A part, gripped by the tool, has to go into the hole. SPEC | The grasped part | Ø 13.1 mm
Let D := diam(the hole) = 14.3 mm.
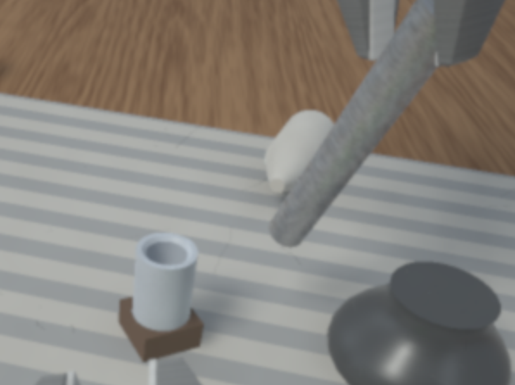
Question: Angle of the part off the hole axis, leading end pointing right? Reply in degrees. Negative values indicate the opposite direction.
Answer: -13
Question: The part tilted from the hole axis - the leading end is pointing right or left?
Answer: left
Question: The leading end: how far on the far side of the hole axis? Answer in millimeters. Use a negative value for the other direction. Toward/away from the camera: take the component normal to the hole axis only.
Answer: 19
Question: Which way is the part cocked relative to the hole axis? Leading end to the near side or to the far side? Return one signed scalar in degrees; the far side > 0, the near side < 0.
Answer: 19
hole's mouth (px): [167, 250]
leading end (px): [286, 231]
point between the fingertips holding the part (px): [412, 60]
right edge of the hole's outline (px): [188, 253]
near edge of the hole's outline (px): [163, 262]
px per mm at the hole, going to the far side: 1.7
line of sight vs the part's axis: 43 deg
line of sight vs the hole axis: 55 deg
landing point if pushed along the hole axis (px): [284, 237]
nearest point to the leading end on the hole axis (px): [167, 243]
